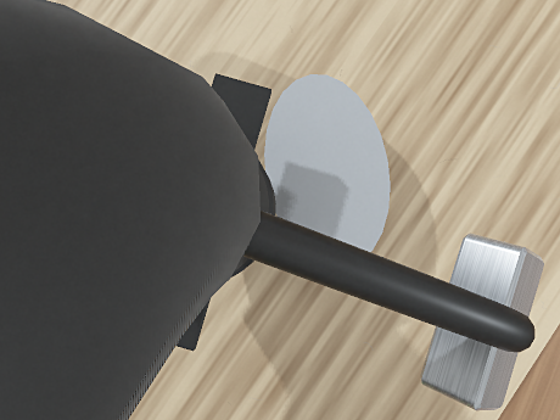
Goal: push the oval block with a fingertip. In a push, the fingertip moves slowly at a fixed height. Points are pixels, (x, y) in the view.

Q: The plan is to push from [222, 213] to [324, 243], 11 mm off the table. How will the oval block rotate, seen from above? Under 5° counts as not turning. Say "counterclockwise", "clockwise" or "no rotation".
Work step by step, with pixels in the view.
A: In the view, it goes mostly right.
The center of mass is at [325, 173].
The push's line passes below the center of mass.
Pushing right, below the center of mass, turns it counterclockwise.
Answer: counterclockwise
